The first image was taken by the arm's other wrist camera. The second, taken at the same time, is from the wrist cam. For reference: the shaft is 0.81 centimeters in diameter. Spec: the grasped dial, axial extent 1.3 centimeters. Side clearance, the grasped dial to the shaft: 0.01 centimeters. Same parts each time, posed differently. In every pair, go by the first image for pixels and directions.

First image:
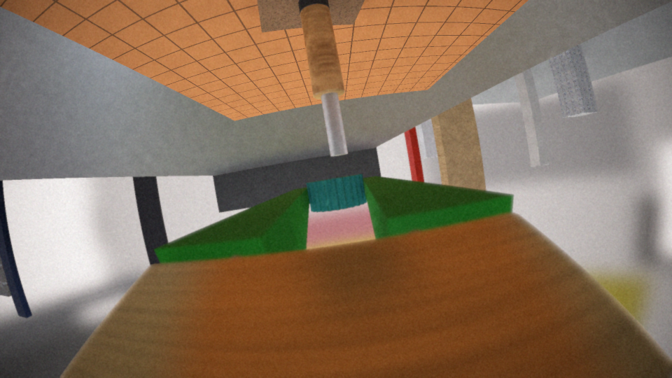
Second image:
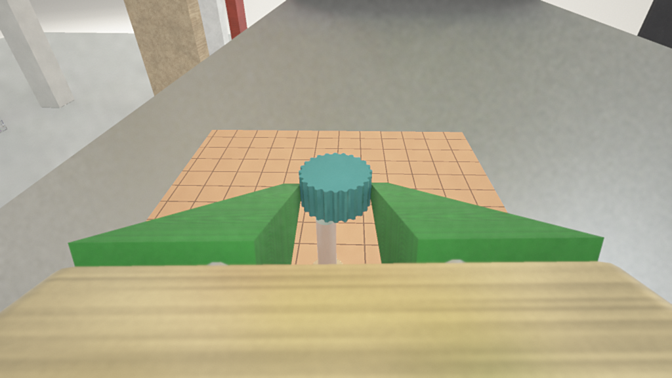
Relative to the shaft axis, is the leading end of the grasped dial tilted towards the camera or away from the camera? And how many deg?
0 degrees
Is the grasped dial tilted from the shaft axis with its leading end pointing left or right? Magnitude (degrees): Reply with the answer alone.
0 degrees
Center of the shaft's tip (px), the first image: (339, 155)
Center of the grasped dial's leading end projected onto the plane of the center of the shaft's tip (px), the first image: (330, 156)

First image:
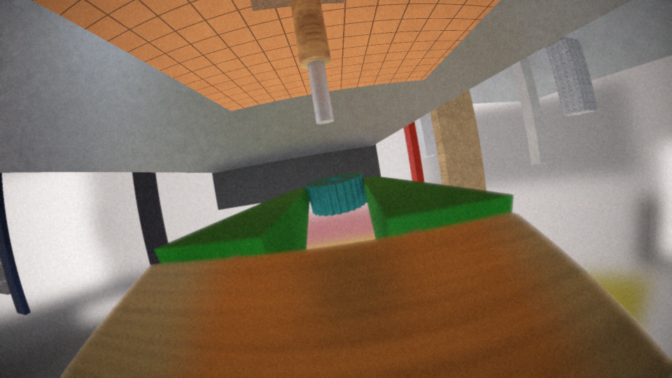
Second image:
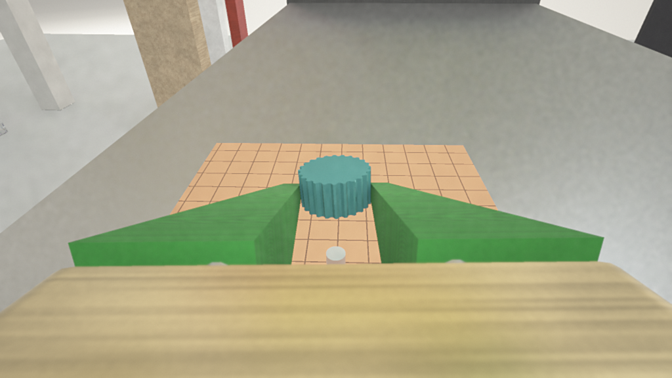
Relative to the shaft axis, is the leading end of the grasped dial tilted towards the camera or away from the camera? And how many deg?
Towards, 8 degrees
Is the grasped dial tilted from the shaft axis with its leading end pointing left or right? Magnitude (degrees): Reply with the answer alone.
Left, 3 degrees
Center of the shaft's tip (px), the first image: (325, 122)
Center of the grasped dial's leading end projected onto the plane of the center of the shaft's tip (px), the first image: (324, 122)

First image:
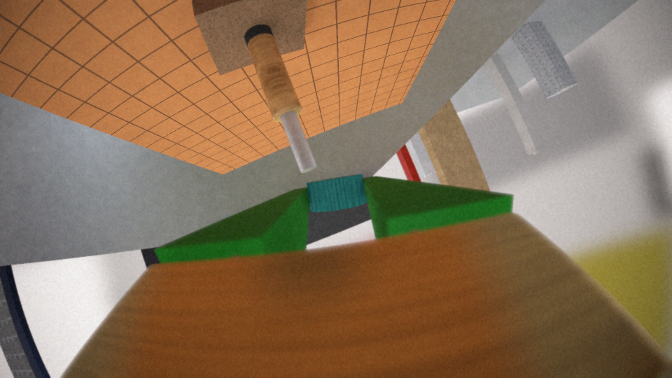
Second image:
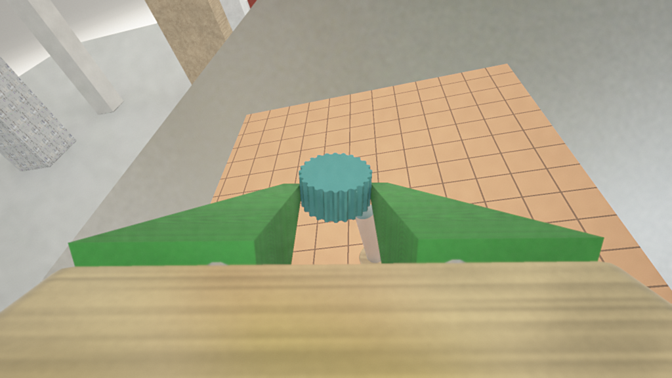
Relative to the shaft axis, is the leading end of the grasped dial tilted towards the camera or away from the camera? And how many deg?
Towards, 9 degrees
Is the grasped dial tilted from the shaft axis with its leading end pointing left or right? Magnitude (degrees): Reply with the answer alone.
Right, 12 degrees
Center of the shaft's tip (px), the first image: (309, 169)
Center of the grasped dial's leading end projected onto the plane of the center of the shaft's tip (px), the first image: (327, 161)

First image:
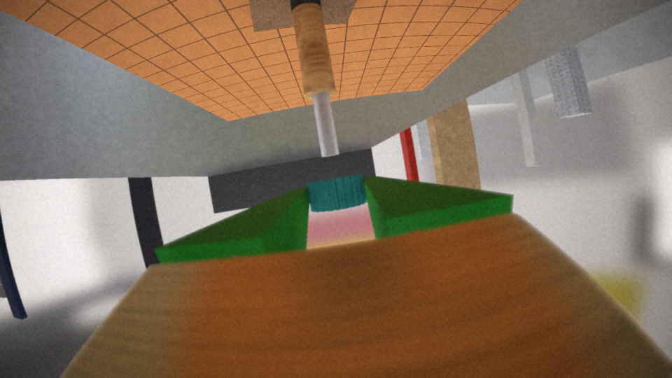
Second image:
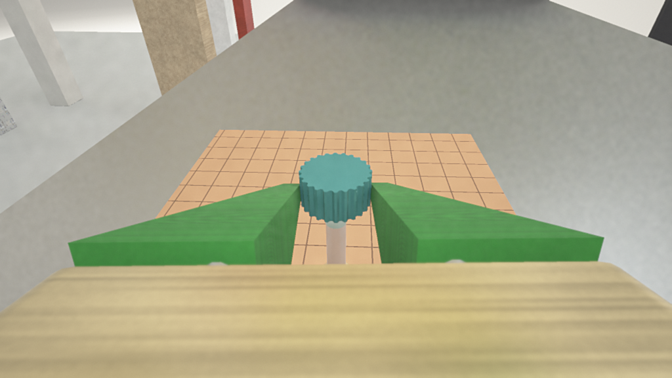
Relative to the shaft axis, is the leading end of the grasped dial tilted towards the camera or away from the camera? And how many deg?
0 degrees
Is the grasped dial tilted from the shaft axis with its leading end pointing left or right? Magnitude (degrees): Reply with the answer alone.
0 degrees
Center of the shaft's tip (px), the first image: (330, 155)
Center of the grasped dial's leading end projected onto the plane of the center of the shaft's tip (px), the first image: (330, 155)

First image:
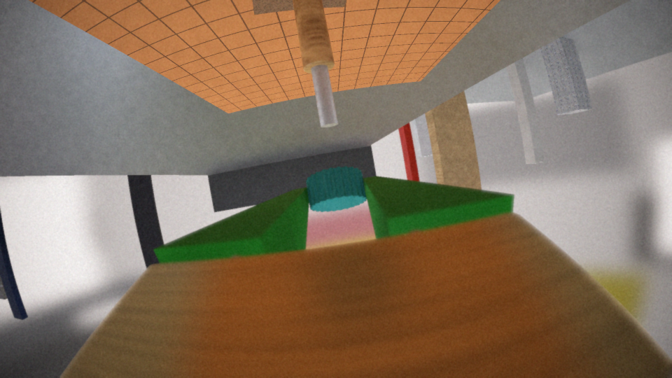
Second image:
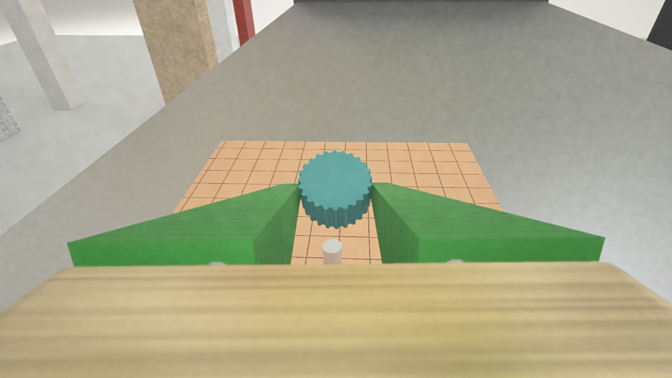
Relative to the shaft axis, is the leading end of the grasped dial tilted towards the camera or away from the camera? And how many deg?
Away, 20 degrees
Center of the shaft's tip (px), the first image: (329, 125)
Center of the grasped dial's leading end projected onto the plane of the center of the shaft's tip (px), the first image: (325, 126)

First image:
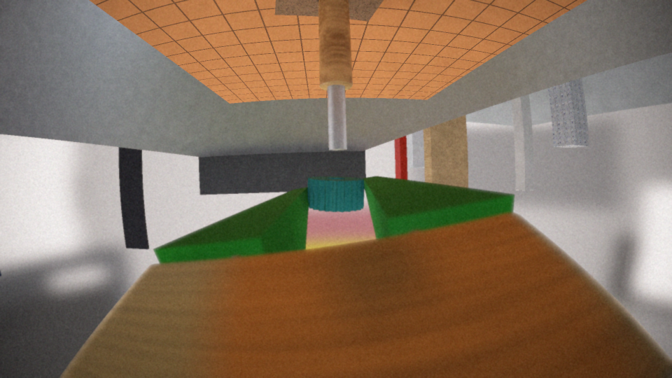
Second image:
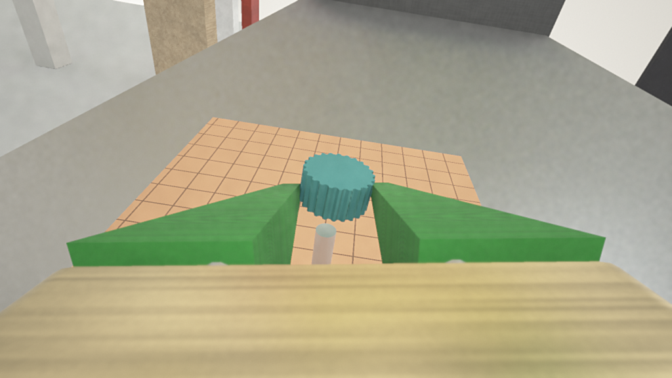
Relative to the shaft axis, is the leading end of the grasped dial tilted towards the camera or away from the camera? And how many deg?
Towards, 3 degrees
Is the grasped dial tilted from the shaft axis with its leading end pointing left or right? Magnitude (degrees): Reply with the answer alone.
Right, 3 degrees
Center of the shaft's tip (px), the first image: (337, 149)
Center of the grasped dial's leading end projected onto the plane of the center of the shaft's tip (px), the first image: (335, 150)
